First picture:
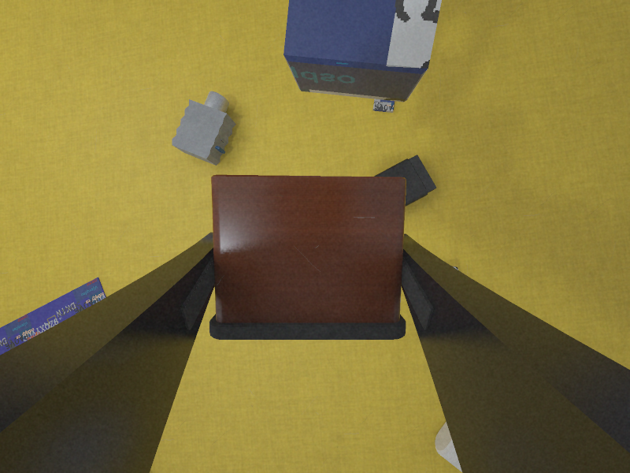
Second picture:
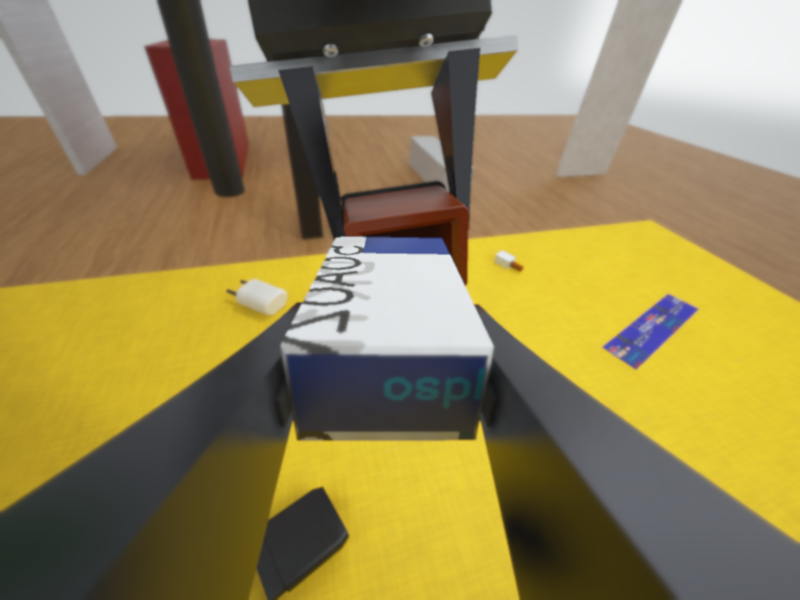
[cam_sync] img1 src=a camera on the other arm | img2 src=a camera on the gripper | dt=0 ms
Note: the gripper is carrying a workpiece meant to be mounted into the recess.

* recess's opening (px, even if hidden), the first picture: (309, 182)
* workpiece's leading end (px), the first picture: (352, 84)
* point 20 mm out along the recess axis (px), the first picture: (310, 111)
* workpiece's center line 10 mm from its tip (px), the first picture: (359, 39)
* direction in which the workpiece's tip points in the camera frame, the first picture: [-0.14, 0.97, 0.19]
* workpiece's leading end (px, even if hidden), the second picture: (389, 267)
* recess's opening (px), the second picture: (410, 258)
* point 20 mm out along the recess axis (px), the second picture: (422, 282)
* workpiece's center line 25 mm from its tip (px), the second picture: (388, 305)
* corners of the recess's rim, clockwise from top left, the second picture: (362, 237), (453, 223), (454, 277), (371, 291)
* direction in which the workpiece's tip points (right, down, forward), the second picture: [-0.02, -0.45, 0.89]
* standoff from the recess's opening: 23.6 mm
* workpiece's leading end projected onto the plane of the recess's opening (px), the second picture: (380, 240)
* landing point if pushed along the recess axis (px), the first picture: (350, 180)
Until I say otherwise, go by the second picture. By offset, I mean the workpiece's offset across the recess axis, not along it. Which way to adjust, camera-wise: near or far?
Far.
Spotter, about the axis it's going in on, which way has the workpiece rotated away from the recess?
Clockwise
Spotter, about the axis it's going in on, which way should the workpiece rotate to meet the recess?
Counterclockwise
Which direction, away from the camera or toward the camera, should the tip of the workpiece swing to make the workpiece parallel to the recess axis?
toward
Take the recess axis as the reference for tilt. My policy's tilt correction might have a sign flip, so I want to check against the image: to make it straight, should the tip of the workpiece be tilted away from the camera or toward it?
The tip should be tilted toward the camera.
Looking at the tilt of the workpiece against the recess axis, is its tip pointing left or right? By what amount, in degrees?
6° right
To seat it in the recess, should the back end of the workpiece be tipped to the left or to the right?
right
